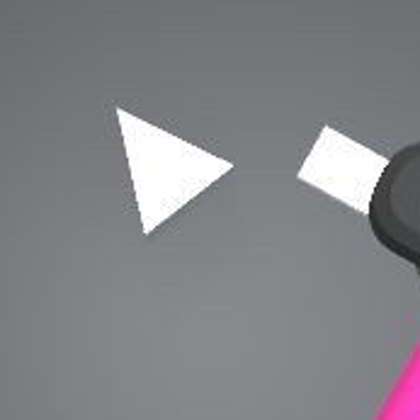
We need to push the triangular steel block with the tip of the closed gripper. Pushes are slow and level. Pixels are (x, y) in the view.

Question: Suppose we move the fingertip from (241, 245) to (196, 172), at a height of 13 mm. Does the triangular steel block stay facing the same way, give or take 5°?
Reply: No
